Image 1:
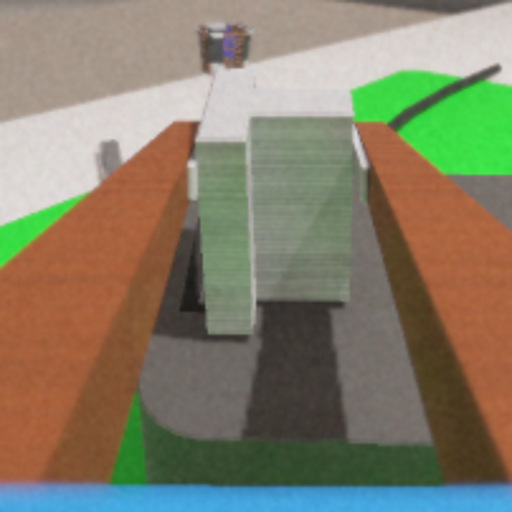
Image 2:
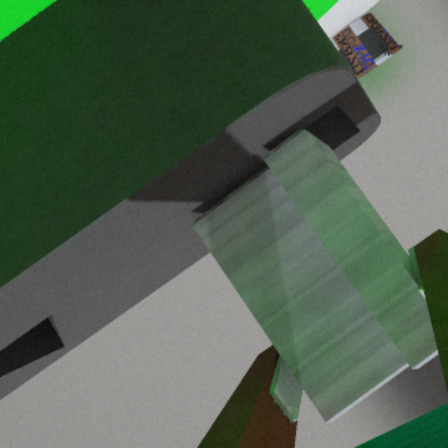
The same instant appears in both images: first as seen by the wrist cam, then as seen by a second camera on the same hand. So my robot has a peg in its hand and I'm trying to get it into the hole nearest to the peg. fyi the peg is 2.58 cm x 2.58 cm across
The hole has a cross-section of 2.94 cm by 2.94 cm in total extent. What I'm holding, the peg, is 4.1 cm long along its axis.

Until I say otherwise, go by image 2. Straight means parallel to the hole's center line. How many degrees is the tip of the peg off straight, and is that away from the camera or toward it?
2°, toward the camera
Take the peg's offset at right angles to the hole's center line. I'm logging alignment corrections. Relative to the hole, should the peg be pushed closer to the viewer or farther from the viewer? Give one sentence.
It should be pushed farther from the viewer.
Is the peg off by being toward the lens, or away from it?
Toward the lens, 7.6 mm.
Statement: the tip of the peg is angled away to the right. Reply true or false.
false
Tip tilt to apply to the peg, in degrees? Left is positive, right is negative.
-2°
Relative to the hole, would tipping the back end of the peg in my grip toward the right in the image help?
No
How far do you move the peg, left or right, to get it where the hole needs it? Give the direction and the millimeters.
5.8 mm right
